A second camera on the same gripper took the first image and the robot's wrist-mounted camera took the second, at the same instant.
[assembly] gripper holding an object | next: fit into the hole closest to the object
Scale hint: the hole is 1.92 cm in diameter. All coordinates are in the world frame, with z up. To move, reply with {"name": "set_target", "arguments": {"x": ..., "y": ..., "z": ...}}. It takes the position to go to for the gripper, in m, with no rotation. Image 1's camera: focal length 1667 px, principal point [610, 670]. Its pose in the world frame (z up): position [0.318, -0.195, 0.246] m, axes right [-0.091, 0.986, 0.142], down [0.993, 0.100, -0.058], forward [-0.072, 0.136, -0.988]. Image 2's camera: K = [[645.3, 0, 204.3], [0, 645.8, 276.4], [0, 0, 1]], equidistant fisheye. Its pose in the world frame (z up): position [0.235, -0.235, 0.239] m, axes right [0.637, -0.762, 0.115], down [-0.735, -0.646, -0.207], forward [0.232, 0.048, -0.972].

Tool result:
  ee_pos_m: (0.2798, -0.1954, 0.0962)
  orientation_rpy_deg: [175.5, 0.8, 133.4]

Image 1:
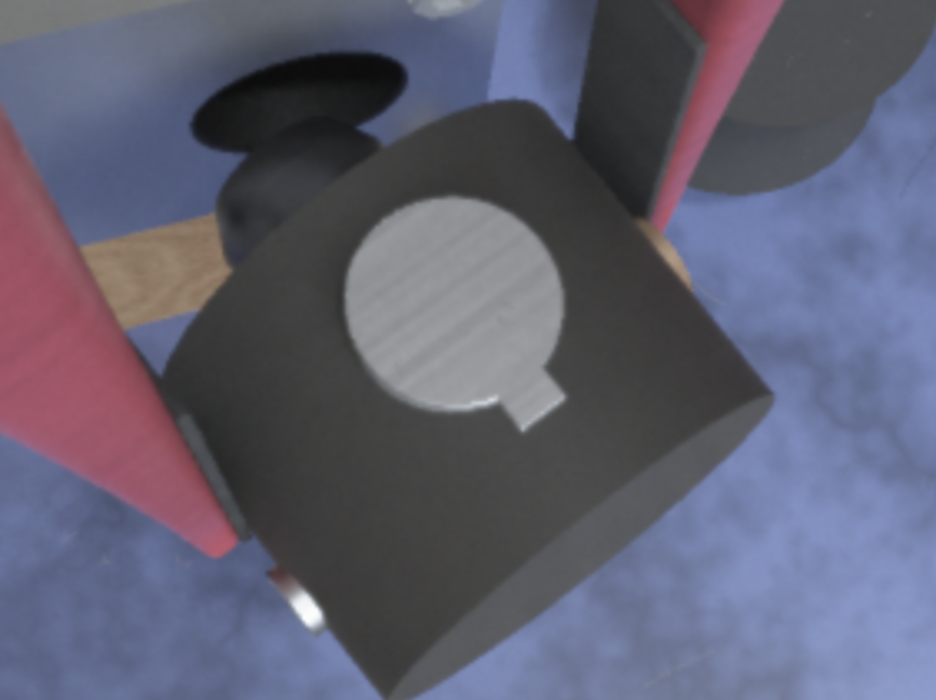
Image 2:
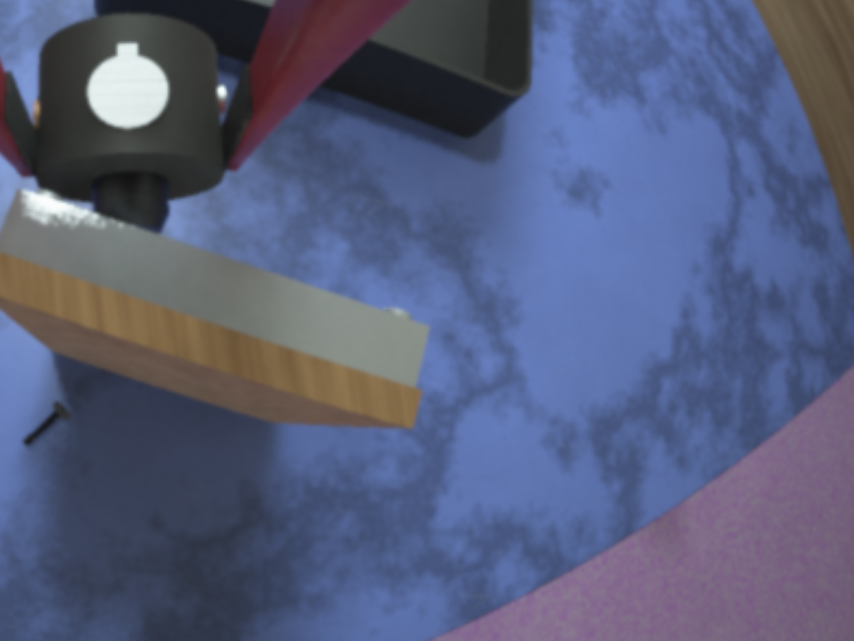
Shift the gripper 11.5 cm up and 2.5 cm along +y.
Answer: {"name": "set_target", "arguments": {"x": 0.2798, "y": -0.1704, "z": 0.2112}}

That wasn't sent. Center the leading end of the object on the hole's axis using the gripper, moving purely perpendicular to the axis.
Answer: {"name": "set_target", "arguments": {"x": 0.2784, "y": -0.1920, "z": 0.0962}}
